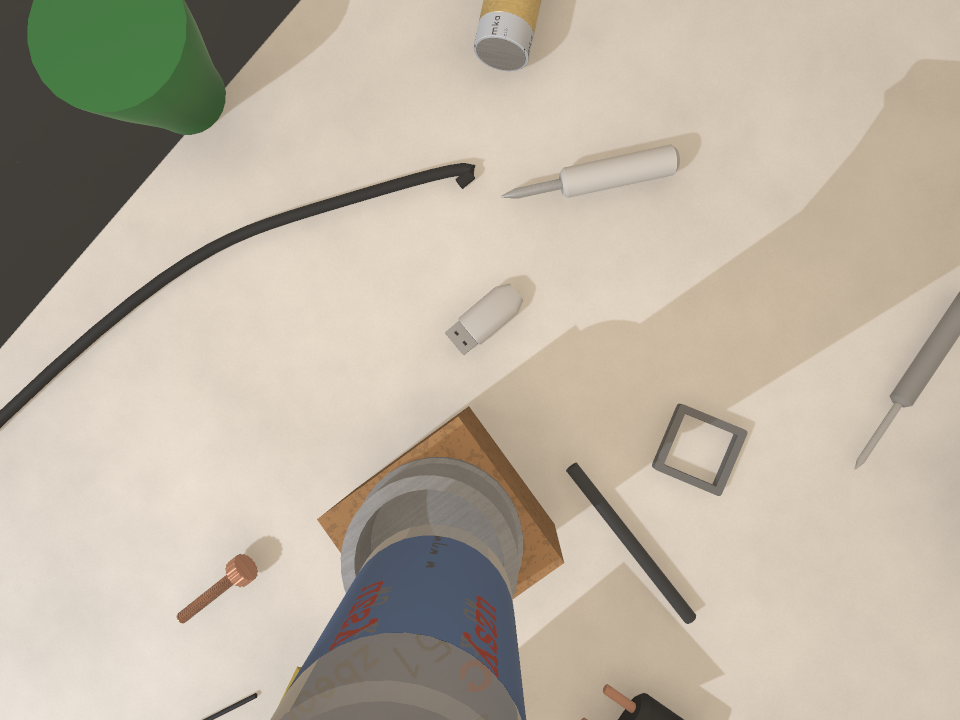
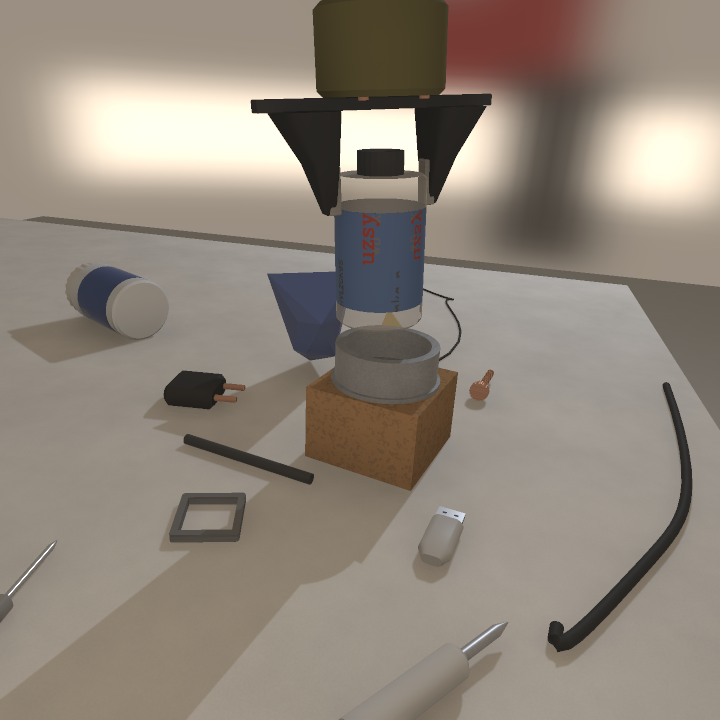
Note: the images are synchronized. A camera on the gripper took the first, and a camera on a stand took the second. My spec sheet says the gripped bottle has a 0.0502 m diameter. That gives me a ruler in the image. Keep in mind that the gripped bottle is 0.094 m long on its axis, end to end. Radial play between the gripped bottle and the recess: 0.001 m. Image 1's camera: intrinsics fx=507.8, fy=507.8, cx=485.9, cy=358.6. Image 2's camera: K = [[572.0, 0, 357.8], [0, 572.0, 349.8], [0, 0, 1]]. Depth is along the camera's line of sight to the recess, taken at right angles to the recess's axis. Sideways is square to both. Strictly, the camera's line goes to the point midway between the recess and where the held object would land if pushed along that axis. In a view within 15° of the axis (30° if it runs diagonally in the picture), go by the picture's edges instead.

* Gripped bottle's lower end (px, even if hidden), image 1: (433, 601)
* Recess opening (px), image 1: (428, 565)
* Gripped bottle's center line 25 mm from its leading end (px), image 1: (423, 645)
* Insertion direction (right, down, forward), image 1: [0.06, 0.01, 1.00]
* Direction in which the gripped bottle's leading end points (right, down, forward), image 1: [0.00, 0.00, 1.00]
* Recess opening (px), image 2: (387, 342)
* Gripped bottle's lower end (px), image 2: (378, 318)
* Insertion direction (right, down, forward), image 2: [-0.05, 0.93, 0.37]
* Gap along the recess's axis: 1.4 cm
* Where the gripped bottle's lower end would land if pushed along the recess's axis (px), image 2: (377, 340)
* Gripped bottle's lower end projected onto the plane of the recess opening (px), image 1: (439, 582)
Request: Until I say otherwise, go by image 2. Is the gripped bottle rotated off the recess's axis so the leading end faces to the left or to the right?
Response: Right
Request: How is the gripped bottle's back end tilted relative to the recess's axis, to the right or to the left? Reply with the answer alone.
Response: Left
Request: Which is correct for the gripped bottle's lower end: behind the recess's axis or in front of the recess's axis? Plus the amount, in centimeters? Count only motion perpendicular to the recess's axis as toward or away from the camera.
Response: 0.3 cm behind
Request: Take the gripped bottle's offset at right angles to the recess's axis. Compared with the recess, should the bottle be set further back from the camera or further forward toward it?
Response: Further forward
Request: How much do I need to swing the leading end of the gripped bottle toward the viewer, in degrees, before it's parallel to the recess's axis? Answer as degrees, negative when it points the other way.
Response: 1
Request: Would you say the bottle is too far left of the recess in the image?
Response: Yes
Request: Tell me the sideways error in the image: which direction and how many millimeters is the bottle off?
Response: Left, 6 mm
